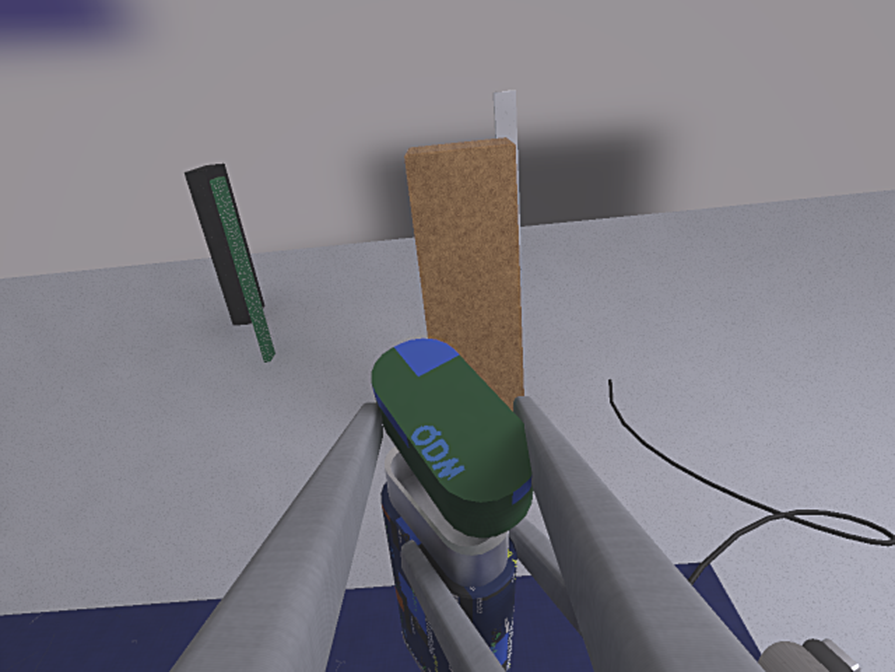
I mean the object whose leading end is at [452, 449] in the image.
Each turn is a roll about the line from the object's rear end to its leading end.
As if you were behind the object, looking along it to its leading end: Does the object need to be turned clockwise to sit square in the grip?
Yes
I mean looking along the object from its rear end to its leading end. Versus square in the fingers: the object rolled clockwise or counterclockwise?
Counterclockwise
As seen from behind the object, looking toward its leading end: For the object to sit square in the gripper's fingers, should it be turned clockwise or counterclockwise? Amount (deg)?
Clockwise, 31.3 deg
